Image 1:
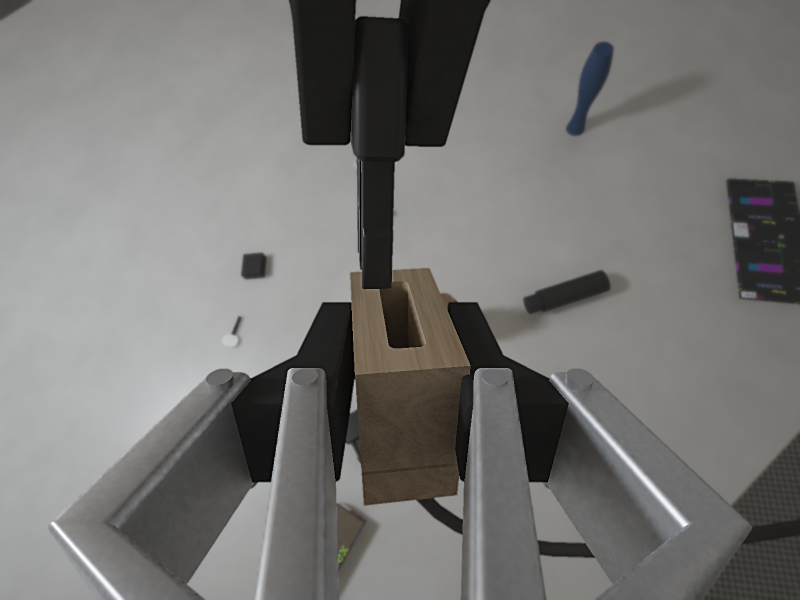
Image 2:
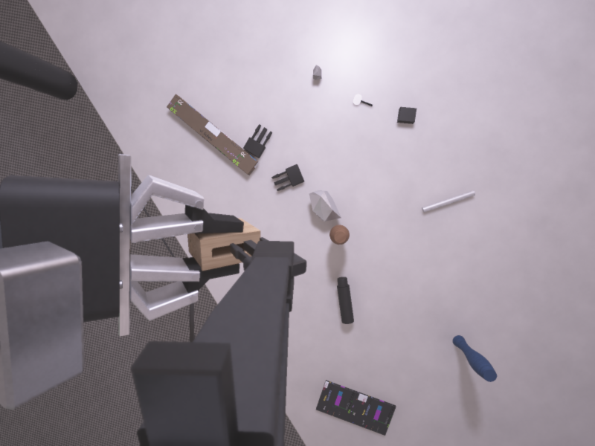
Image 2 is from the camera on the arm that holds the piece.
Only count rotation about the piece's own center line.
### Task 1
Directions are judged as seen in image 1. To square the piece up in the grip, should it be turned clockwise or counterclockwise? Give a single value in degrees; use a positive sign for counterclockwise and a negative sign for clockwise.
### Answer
3
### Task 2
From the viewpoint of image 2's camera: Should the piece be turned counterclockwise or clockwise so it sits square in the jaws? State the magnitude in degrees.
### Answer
counterclockwise, 3 deg
